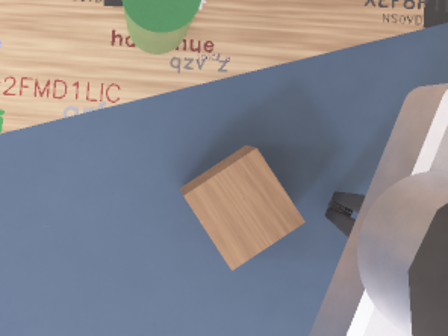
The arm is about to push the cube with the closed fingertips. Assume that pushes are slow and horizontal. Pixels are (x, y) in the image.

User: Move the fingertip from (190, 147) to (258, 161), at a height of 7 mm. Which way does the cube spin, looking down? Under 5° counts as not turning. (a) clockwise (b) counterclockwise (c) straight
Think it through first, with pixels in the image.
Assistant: In the image, it goes mostly right.
The center of mass is at (239, 204). Projected to the push's height, it's at (236, 201).
The push's line passes above the center of mass.
Pushing right, above the center of mass, turns it clockwise.
Answer: a
